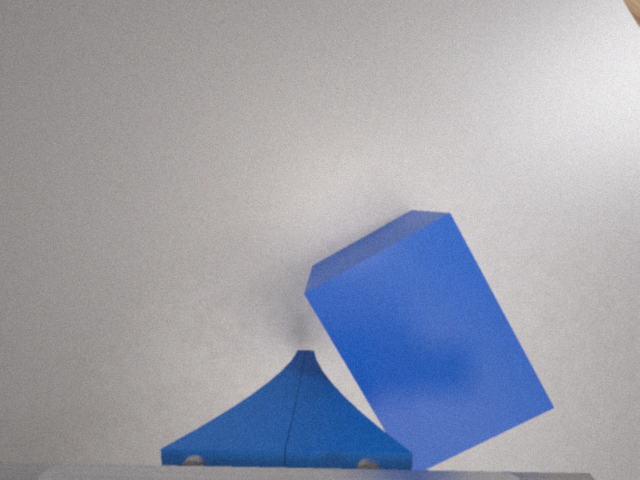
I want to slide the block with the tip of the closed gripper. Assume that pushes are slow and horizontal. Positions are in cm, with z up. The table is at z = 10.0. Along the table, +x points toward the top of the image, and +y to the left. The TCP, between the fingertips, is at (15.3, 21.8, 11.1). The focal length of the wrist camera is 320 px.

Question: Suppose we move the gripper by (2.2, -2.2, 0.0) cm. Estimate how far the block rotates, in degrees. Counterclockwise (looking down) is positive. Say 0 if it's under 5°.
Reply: -24
